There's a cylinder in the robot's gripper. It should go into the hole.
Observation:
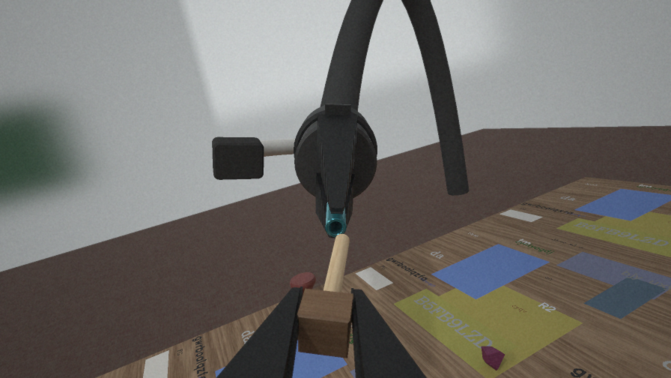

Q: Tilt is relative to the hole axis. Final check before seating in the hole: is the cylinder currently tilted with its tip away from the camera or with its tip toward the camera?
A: It is tilted with its tip 7° toward the camera.
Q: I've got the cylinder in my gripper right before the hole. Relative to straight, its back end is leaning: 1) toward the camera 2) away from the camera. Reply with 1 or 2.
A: 2
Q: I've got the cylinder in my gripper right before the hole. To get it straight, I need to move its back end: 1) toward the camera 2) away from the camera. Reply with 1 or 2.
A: 1
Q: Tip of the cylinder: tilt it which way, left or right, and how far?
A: 8° to the left
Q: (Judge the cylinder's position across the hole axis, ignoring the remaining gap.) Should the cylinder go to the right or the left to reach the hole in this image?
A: The left
